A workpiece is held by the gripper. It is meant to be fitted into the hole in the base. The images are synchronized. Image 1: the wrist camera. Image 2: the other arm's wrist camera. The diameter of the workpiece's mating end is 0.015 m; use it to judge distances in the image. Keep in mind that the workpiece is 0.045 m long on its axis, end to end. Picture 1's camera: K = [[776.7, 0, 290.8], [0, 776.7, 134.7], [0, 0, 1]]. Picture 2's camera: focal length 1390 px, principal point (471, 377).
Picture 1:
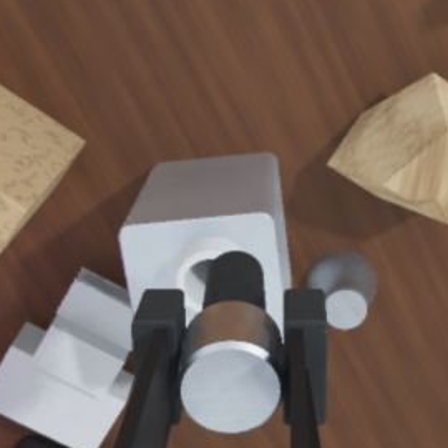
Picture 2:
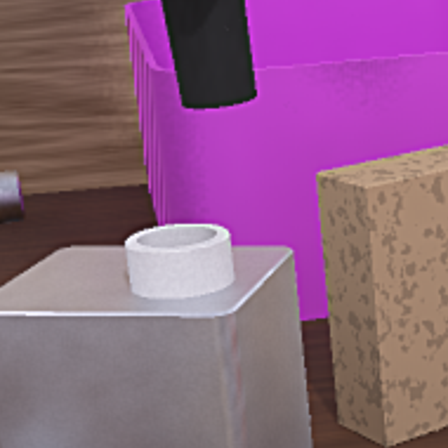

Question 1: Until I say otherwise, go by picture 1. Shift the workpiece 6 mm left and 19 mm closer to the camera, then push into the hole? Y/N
No. That move goes the wrong way. Swing the workpiece's back end 3 deg left, pivoting on its tip. Shift the workpiece 6 mm left and 19 mm farther from the camera. Then guide it straight in.
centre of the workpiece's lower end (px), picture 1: (235, 275)
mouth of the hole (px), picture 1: (211, 283)
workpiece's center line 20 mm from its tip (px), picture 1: (233, 319)
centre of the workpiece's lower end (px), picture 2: (219, 100)
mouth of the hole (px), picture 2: (177, 236)
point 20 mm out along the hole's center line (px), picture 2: (164, 138)
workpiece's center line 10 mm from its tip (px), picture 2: (210, 45)
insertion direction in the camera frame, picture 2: [0.05, 0.93, 0.36]
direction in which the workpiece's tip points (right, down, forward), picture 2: [0.09, 0.91, 0.40]
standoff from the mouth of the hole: 29 mm
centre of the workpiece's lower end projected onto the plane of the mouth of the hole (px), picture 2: (236, 252)
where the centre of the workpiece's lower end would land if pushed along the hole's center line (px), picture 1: (242, 228)

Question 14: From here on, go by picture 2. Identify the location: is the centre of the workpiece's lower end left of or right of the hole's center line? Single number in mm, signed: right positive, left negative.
11

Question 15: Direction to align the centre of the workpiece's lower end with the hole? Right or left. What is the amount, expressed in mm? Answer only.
11 mm left
